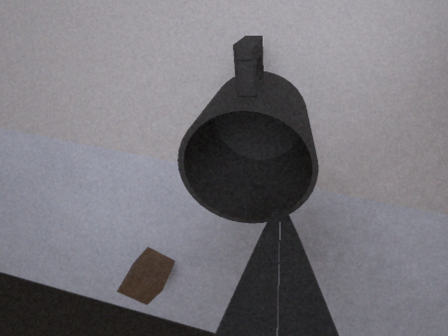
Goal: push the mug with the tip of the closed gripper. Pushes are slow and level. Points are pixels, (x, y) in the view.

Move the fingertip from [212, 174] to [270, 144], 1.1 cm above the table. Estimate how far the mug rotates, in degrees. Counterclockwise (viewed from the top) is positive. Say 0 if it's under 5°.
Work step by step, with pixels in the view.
In the view, it goes mostly right.
The center of mass is at [255, 129]. Projected to the push's height, it's at [258, 117].
The push's line passes below the center of mass.
Pushing right, below the center of mass, turns it counterclockwise.
Answer: 44
